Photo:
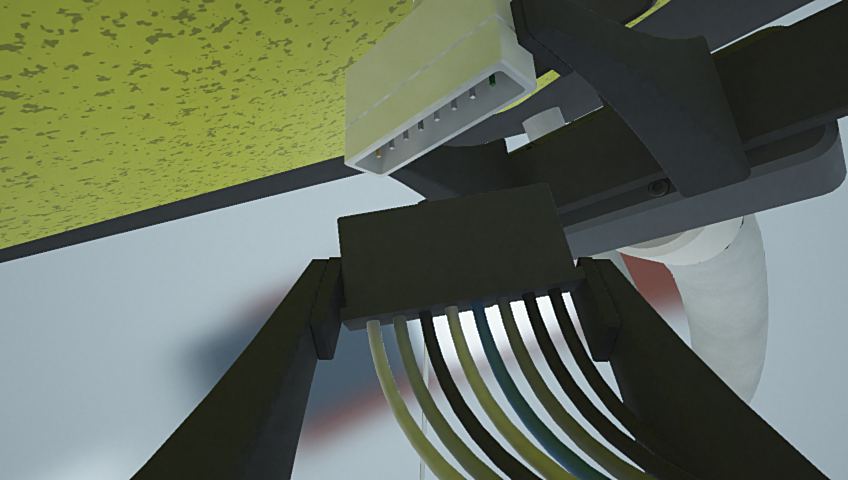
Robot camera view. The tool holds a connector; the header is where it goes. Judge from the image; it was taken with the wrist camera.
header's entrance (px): (429, 132)
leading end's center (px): (443, 207)
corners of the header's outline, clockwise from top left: (352, 164), (499, 69), (527, 90), (380, 175)
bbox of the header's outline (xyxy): [352, 69, 527, 175]
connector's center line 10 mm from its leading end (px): (454, 259)
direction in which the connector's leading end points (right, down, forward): [-0.17, -0.90, 0.40]
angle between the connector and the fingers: 32°
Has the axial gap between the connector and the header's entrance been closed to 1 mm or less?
no
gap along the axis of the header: 14.4 mm
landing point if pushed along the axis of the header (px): (438, 137)
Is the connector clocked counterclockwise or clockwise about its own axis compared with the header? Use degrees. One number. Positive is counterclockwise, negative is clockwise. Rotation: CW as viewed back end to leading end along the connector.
-44
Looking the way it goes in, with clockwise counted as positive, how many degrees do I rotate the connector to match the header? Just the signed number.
-44
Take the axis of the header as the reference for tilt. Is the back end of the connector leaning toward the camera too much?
Yes
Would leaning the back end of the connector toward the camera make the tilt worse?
Yes
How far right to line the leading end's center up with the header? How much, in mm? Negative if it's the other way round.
-1.6
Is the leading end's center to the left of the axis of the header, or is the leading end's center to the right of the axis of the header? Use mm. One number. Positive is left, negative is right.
-1.6
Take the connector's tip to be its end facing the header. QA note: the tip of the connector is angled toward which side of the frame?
Left
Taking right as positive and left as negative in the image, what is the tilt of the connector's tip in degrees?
-7°
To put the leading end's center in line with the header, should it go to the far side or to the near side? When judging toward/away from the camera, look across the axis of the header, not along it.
near side
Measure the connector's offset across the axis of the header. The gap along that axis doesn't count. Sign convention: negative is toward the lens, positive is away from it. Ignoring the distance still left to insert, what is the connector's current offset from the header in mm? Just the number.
2.0
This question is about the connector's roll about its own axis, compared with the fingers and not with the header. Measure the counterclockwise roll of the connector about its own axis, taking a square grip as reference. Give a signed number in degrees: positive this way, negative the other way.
1
